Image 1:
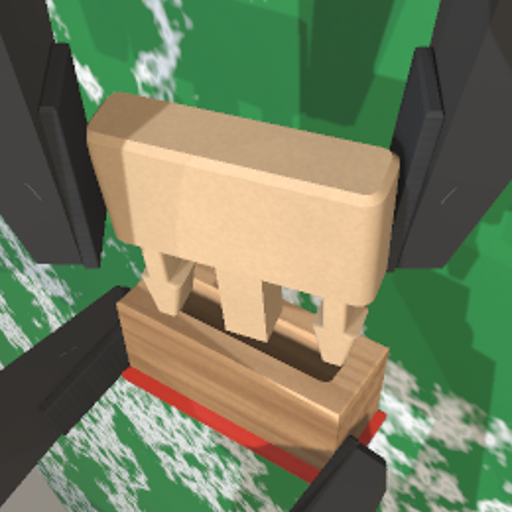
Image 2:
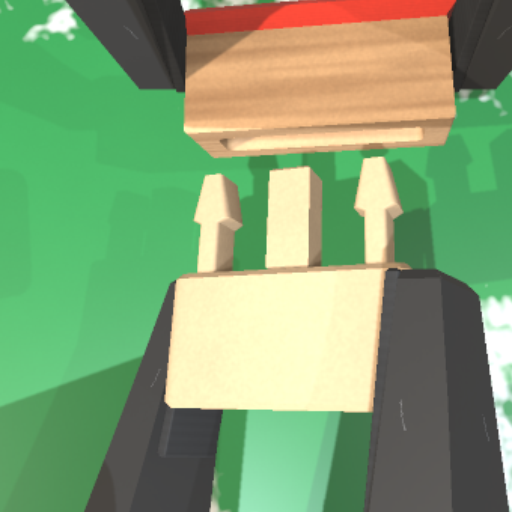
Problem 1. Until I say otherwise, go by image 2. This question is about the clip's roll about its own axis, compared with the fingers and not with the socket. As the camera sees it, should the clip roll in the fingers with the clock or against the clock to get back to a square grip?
against the clock
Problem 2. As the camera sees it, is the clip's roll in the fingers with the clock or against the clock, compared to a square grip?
with the clock
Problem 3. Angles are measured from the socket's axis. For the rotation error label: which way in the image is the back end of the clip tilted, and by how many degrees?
Left, 2°
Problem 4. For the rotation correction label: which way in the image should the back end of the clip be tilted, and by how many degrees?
Right, 2°
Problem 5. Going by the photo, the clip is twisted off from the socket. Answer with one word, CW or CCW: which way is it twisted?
CCW
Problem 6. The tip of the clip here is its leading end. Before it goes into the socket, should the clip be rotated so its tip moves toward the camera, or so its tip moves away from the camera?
It should be rotated so its tip moves toward the camera.
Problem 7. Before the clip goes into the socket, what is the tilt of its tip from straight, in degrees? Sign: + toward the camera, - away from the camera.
-7°
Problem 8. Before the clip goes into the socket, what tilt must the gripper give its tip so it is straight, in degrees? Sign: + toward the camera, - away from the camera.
+7°
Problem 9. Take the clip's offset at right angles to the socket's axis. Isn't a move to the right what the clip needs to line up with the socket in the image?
Yes
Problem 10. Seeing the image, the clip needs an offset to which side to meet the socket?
The right
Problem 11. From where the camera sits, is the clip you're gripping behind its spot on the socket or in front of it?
In front
